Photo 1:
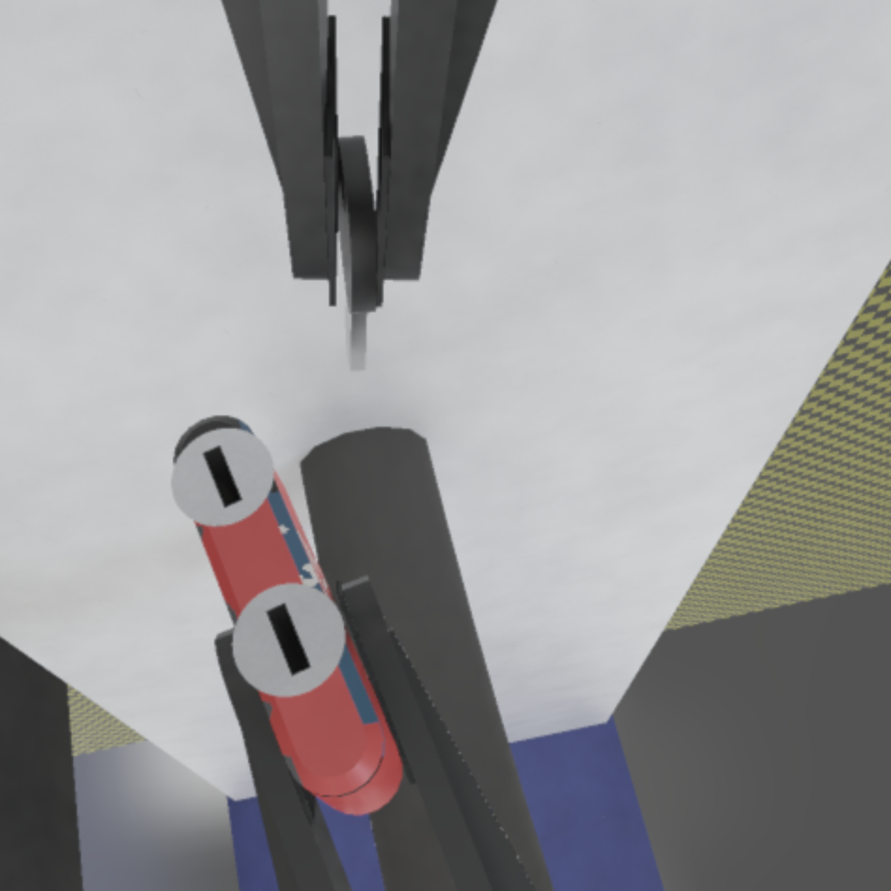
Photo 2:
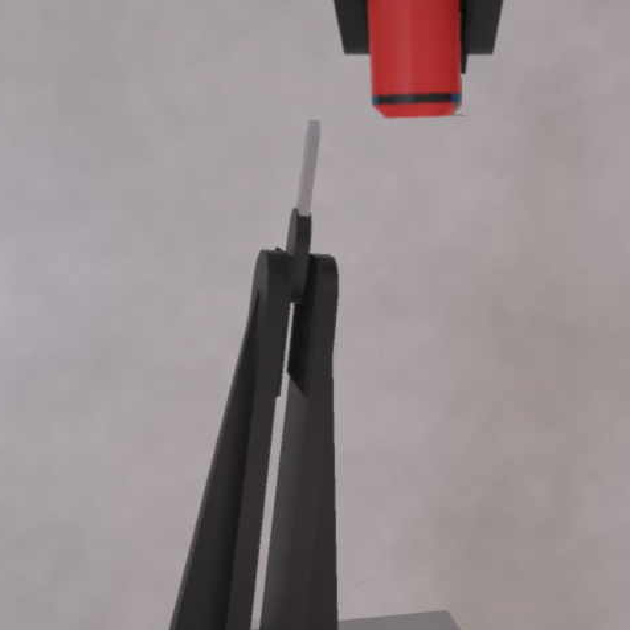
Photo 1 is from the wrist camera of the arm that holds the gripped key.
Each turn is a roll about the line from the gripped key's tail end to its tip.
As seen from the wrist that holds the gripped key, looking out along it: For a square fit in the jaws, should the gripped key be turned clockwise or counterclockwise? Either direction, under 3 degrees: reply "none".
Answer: clockwise
